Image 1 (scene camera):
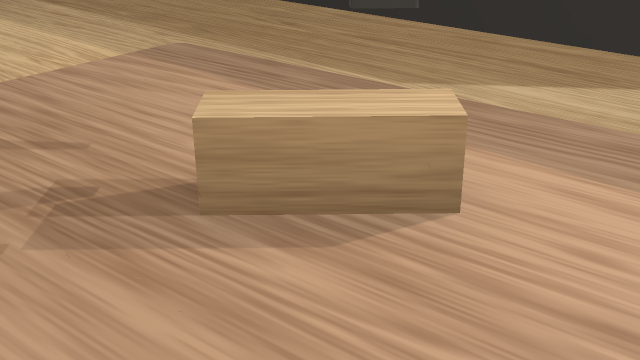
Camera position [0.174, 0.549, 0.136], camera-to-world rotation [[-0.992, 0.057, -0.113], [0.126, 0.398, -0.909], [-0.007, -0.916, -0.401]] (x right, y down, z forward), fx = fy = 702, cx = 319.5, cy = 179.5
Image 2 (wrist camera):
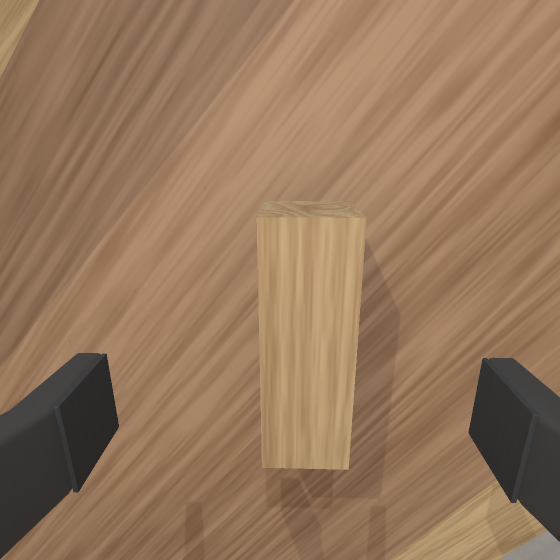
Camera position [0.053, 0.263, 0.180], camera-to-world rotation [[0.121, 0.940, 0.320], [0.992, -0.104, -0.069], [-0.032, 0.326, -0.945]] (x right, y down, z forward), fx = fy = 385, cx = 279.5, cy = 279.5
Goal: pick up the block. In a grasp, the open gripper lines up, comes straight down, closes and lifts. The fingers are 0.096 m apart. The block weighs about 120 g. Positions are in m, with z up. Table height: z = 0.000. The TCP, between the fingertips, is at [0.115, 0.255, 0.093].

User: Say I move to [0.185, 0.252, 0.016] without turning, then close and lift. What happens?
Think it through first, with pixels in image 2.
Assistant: Open fingertips: [207, 416] and [393, 419]
Their height above the table: 0.016 m
Way in: clear.
The fingers overlap it by 0.029 m from their tips.
Width at the pads: 0.038 m
Once gripped, the pads press on it head-on.
Weight: about 120 g
Center of mass: [306, 332], 0.052 m horizontally from the middle of where it's gripped
The pads can hold that.
Answer: It's held firmly, and lifts cleanly.

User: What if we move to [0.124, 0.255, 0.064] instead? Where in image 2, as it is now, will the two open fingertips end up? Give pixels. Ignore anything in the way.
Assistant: [156, 362] and [435, 366]
